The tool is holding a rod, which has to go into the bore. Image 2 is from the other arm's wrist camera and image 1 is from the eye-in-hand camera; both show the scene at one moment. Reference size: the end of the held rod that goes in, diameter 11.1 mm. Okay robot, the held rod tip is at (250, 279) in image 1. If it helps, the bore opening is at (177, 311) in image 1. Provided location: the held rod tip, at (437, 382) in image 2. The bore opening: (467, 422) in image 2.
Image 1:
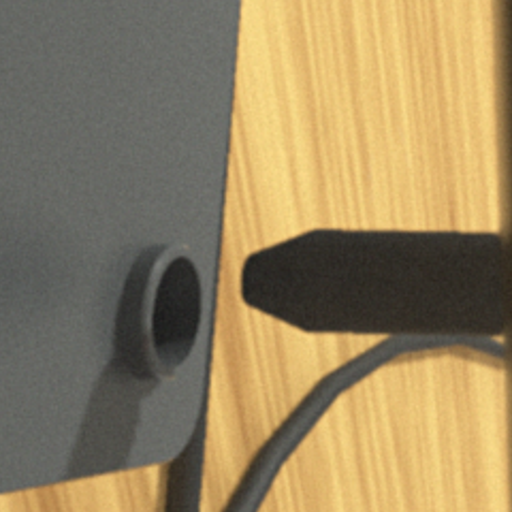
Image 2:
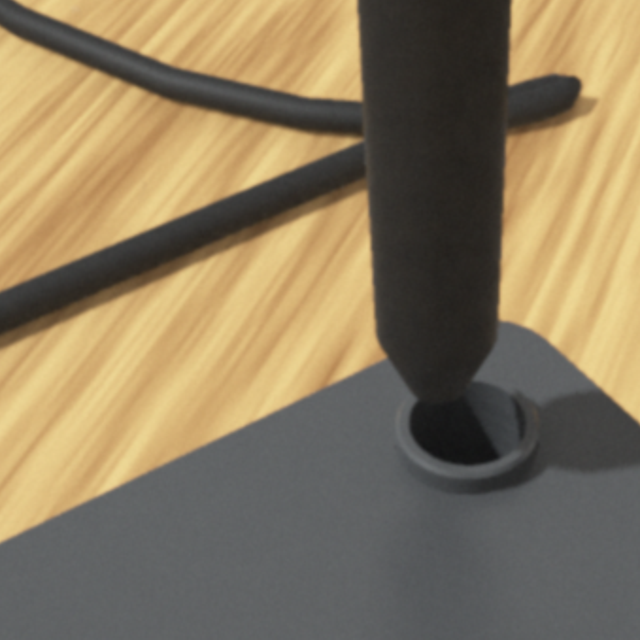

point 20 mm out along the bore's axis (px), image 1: (365, 315)
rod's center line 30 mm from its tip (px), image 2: (435, 101)
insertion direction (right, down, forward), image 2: [-0.06, 0.63, 0.77]
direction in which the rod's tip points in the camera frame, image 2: [-0.06, 0.63, 0.77]
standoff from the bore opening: 7.4 mm
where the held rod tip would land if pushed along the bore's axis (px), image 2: (437, 436)
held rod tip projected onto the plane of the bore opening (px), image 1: (181, 278)
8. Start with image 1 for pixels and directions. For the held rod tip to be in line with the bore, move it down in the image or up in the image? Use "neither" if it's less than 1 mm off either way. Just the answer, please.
down
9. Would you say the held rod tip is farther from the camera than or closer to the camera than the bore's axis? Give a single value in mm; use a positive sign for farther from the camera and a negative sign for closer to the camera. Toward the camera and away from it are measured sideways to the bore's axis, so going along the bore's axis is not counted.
+0.2
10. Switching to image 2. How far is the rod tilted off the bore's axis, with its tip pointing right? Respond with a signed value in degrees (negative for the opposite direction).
0
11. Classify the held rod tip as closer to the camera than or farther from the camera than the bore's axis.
closer
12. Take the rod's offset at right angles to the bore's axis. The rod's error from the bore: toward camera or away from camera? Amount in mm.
Toward camera, 2.0 mm.
